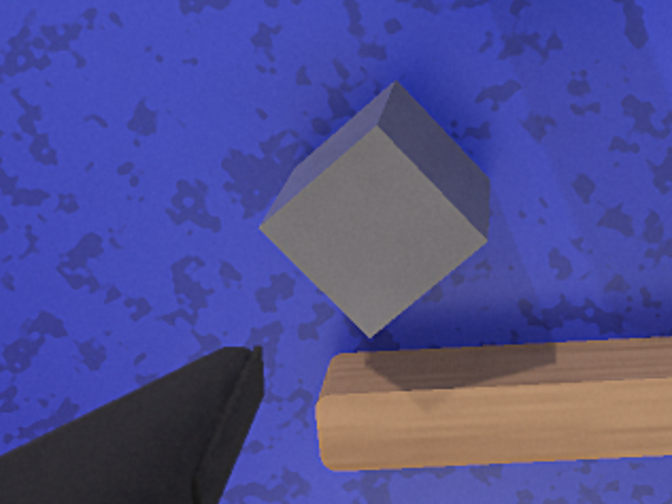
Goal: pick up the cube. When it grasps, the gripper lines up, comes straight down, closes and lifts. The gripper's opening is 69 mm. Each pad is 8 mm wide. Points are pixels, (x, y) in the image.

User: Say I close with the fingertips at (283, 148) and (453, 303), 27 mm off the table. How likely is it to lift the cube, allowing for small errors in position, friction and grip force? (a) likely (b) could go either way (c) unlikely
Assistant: a
